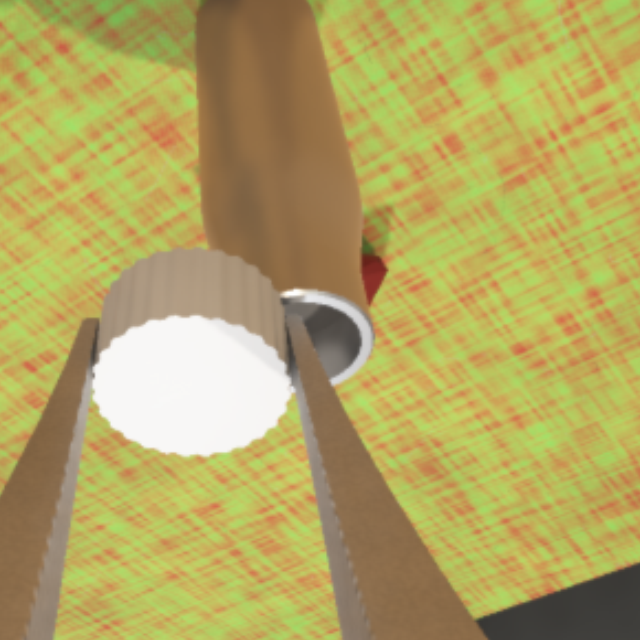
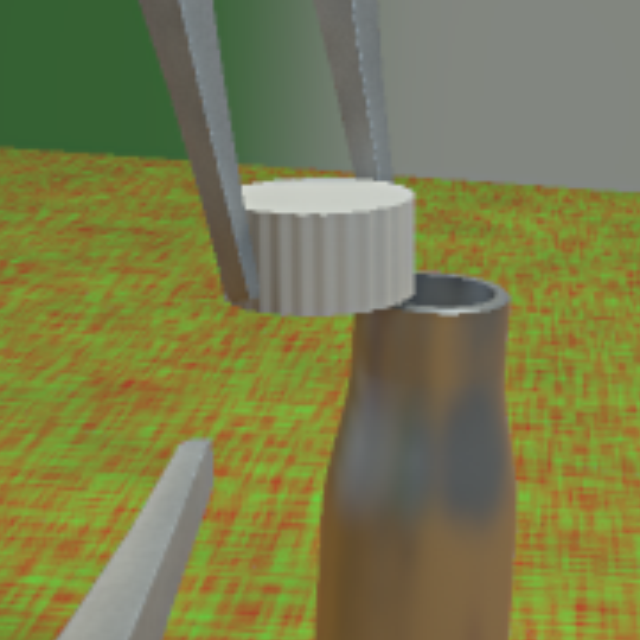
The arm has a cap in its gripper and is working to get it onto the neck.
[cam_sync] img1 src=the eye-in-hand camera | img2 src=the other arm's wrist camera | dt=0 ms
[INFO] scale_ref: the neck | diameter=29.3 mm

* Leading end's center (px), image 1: [193, 318]
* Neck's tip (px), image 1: [300, 345]
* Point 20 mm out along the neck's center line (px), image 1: [313, 430]
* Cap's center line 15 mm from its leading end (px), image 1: [191, 377]
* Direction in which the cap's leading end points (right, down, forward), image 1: [0.04, -0.53, 0.85]
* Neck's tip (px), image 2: [433, 290]
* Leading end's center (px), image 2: [318, 291]
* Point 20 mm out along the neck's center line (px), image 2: [439, 185]
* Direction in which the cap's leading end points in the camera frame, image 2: [0.00, 0.99, 0.14]
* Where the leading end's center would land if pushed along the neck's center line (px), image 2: [318, 297]
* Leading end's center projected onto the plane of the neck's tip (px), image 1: [192, 313]
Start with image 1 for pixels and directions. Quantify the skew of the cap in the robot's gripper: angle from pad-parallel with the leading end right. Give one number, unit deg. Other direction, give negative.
2
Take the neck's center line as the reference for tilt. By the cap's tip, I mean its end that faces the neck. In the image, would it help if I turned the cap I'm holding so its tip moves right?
No
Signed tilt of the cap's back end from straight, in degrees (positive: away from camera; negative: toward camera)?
-3°
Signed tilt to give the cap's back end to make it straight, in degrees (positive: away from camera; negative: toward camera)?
+3°
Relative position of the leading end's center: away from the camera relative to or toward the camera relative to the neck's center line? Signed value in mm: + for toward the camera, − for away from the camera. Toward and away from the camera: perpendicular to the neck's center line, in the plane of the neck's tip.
11.0
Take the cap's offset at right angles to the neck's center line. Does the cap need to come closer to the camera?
No.
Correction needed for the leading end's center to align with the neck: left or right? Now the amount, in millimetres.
Right, 20.3 mm
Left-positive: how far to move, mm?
-20.3 mm
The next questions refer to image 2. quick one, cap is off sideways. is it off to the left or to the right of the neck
to the left
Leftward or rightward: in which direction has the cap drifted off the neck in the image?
Leftward
